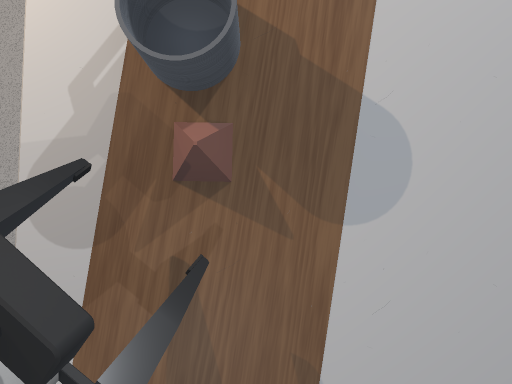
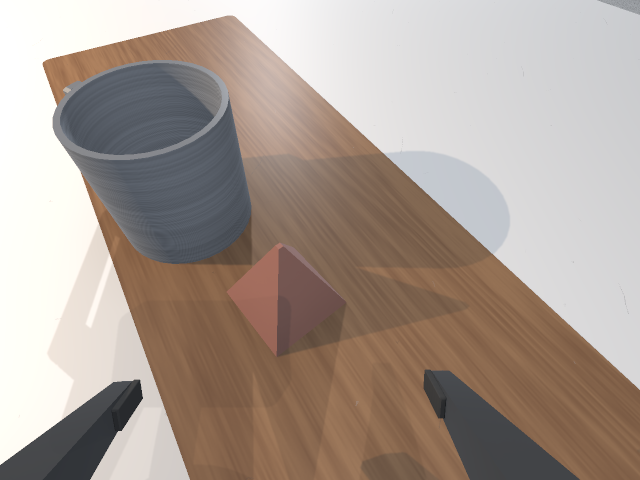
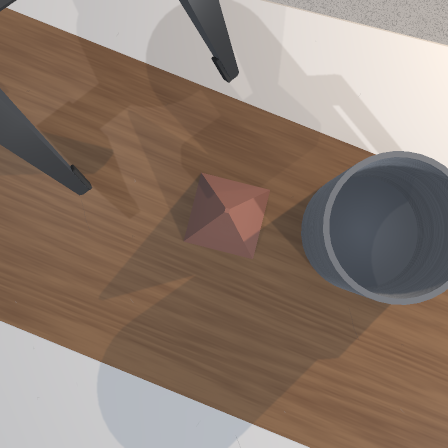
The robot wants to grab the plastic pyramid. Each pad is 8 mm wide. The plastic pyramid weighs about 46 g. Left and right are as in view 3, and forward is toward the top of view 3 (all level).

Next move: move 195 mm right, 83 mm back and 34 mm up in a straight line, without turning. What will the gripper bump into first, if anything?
The mug
